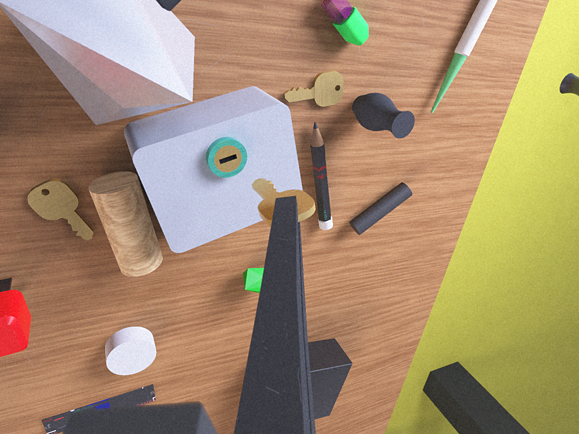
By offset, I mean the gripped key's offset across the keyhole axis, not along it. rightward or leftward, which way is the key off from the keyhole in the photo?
rightward
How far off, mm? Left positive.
-7 mm
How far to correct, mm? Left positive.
7 mm
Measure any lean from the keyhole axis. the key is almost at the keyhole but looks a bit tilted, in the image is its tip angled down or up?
its tip is angled down.
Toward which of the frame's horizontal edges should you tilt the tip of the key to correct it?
Toward the top edge
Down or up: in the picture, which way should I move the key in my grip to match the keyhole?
up
